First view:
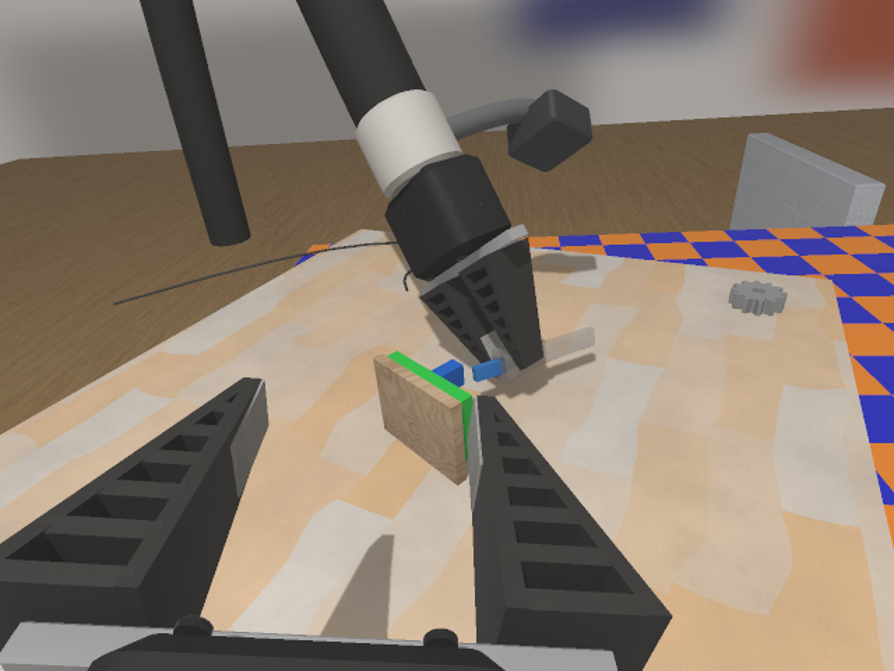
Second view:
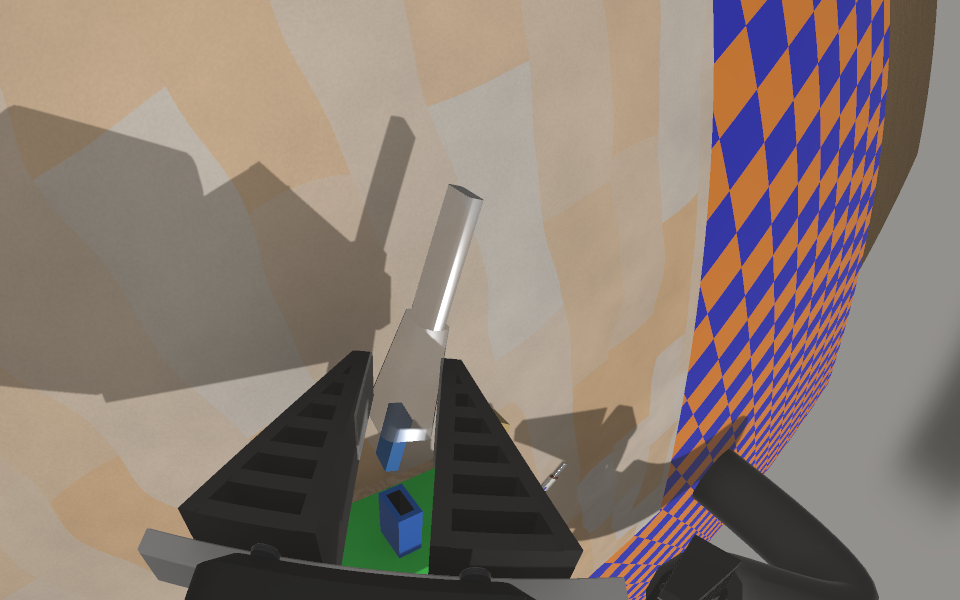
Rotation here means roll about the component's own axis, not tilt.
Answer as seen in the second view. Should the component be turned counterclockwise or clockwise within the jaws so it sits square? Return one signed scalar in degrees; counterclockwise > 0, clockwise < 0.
-28
